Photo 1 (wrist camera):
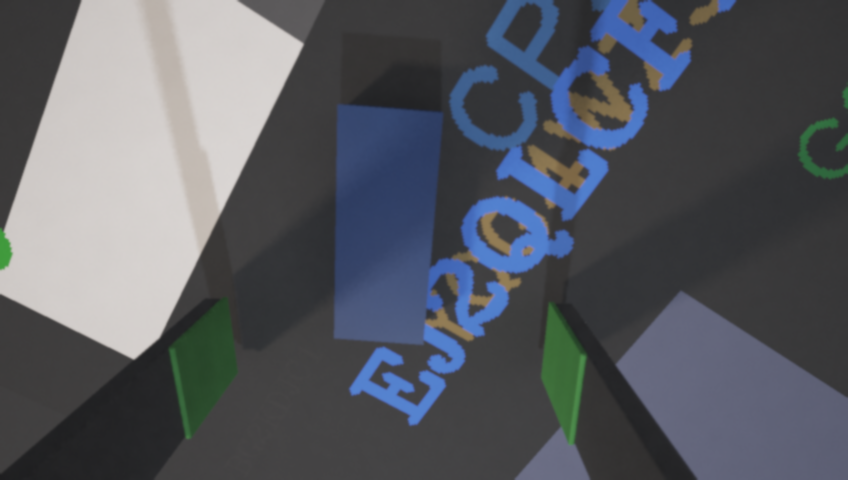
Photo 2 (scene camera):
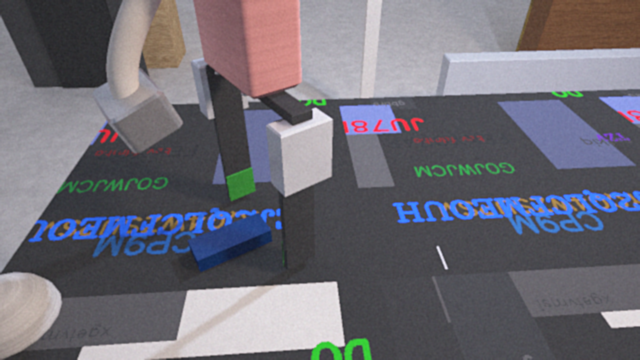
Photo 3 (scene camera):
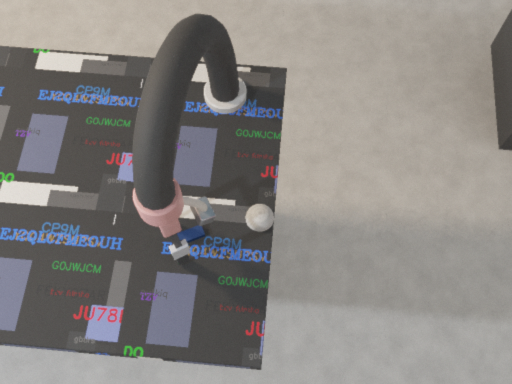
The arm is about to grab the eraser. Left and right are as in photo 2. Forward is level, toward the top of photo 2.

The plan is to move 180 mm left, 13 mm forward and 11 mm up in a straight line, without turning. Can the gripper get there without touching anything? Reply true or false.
false
